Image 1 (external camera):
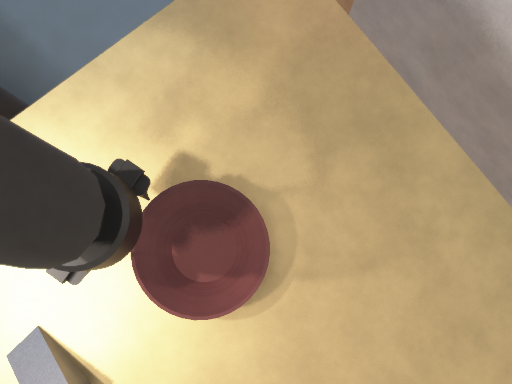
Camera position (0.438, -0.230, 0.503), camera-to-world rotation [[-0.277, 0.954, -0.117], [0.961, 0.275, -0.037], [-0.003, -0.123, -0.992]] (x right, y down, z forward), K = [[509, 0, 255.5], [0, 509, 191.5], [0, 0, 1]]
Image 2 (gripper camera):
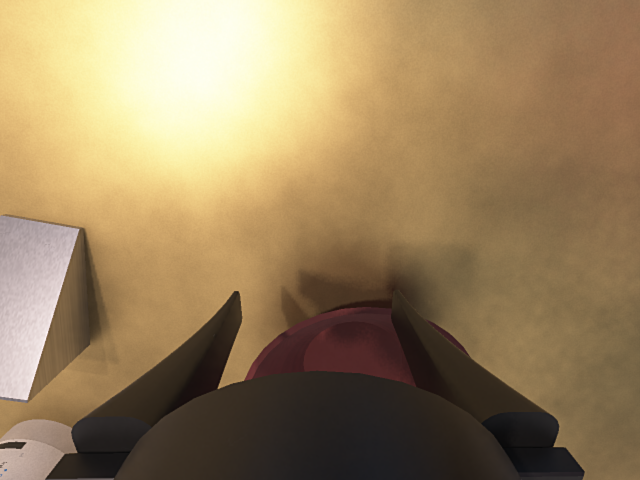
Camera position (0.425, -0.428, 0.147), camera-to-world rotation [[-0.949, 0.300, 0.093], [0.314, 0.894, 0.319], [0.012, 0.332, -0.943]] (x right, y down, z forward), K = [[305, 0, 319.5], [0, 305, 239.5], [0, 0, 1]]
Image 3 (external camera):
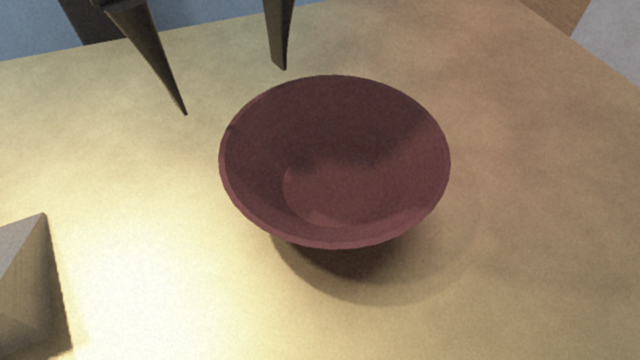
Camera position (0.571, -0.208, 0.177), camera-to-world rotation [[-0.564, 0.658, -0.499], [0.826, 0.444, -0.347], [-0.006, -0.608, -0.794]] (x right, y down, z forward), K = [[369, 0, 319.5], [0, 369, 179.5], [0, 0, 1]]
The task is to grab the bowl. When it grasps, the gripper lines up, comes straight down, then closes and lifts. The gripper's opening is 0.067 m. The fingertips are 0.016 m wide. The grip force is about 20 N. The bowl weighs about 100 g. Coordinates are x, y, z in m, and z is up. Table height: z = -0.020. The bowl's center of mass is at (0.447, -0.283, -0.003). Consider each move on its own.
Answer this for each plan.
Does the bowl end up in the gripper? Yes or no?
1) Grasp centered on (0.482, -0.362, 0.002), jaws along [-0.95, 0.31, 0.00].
No
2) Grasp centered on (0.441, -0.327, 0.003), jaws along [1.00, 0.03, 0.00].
No
